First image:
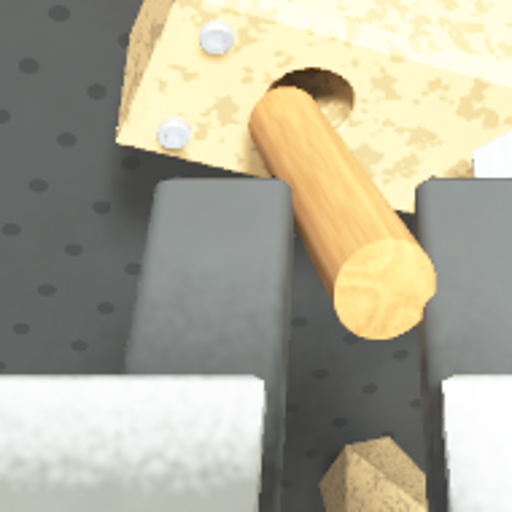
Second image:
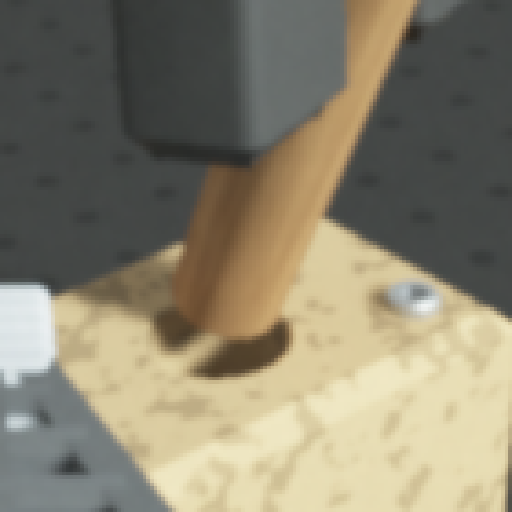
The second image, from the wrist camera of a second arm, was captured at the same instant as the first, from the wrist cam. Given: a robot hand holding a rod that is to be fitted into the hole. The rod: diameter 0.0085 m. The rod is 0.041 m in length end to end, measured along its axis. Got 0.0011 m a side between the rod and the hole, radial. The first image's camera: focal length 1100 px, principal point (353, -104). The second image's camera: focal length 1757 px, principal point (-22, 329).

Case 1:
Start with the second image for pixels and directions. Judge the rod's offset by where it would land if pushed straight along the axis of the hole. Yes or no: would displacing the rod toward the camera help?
Yes
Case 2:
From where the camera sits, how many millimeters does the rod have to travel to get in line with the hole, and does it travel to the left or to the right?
0.8 mm, to the left
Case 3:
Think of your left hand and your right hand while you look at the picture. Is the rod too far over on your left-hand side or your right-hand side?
It's too far over on the right-hand side.
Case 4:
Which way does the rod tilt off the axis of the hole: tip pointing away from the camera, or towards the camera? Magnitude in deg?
Away, 19.9°
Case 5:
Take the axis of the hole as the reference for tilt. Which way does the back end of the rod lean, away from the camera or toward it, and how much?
Toward the camera, 19.9 degrees.
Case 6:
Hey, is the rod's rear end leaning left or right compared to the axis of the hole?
Right
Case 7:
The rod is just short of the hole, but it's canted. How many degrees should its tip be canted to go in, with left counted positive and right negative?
-14.1°
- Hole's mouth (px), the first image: (309, 105)
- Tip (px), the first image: (284, 122)
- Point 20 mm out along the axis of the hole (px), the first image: (321, 236)
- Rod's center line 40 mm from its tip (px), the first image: (382, 284)
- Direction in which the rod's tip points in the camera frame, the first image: [-0.26, -0.13, 0.96]
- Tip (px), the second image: (226, 293)
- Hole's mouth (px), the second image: (217, 336)
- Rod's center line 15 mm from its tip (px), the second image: (277, 161)
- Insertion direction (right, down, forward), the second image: [0.10, 0.84, 0.54]
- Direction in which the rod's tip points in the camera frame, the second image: [-0.12, 0.59, 0.80]
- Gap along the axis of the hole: 1.9 mm
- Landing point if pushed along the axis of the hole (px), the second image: (227, 314)
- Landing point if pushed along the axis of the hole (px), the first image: (284, 111)
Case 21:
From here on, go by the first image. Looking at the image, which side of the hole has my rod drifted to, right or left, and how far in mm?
Left, 3.0 mm
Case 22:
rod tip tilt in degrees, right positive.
-10.6
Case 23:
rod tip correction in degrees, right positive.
10.6
